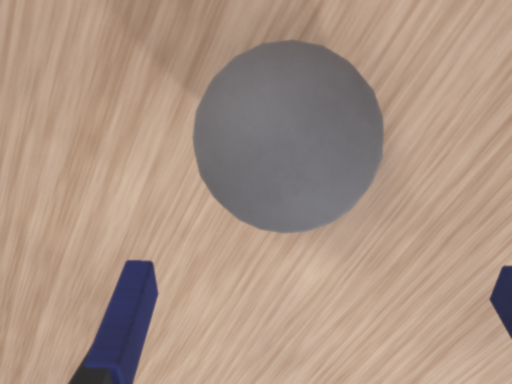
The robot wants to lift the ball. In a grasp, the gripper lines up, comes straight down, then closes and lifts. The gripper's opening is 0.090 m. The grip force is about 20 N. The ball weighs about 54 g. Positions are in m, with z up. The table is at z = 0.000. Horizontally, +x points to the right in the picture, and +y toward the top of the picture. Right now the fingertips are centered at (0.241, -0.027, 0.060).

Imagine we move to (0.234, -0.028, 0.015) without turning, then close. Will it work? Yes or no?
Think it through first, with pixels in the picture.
Open fingertips: (164, 190) and (419, 192)
Their height above the table: 0.015 m
Way in: clear.
The fingers overlap it by 0.030 m from their tips.
They meet a corner or a slope.
That's too steep for friction to hold.
Answer: No

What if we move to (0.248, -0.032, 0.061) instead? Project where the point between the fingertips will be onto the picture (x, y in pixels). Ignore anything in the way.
(347, 295)

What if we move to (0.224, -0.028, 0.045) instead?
(260, 245)
